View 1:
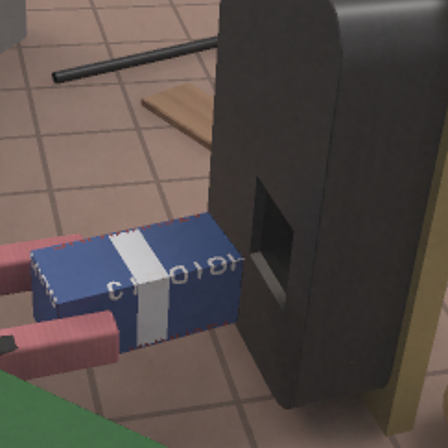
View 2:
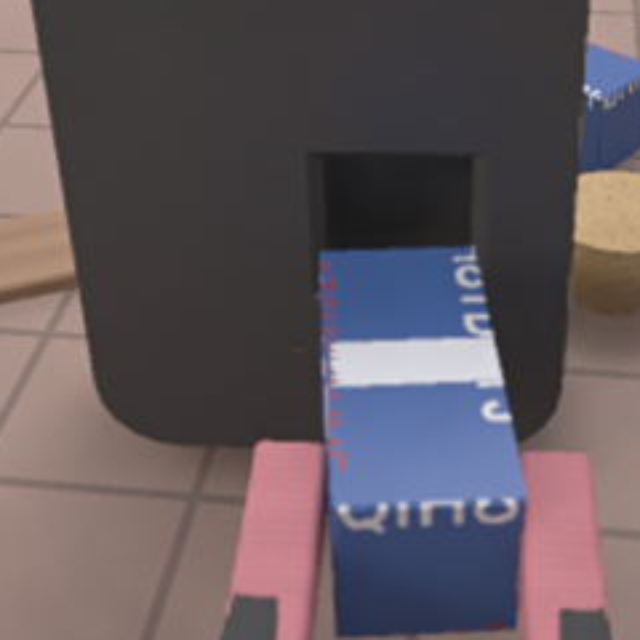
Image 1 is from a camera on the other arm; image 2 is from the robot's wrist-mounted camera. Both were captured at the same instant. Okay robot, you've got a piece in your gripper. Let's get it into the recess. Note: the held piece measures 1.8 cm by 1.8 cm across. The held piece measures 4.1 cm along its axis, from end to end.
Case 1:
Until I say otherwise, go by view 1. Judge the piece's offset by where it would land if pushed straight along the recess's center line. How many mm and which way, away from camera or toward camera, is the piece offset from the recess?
2.8 mm away from the camera.
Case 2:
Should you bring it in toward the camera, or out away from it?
In toward the camera
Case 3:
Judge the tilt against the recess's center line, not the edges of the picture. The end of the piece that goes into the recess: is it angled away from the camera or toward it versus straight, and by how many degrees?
Away from the camera, 5°
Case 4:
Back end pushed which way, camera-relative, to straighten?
Away from the camera.
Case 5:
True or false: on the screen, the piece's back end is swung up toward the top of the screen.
False
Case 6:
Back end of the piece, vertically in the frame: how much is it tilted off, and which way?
4°, down
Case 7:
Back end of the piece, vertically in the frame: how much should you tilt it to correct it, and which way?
4°, up
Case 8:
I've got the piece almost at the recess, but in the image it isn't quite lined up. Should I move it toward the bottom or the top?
top
